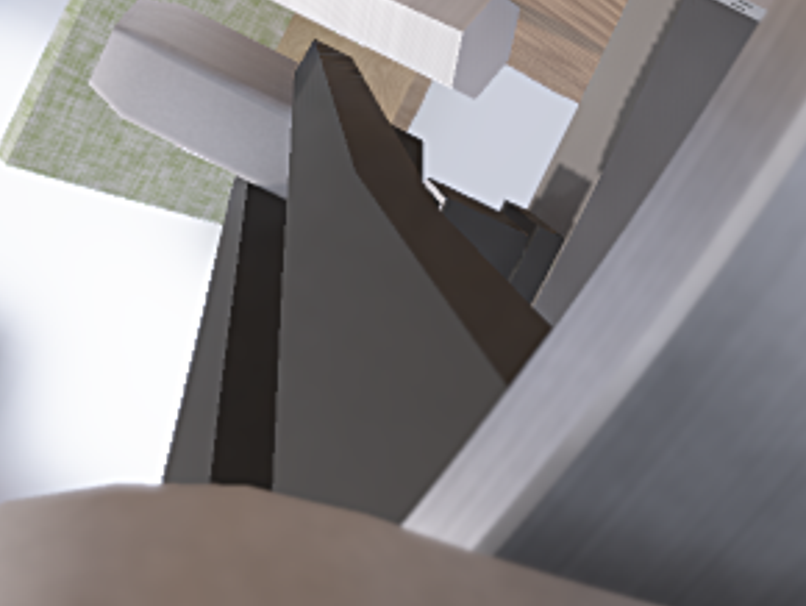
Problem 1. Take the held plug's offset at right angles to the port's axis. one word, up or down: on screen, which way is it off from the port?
up
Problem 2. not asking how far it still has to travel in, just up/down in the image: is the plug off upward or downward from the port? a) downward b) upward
b
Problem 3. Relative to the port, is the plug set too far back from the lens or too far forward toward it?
Too far forward toward the lens, 16 mm.
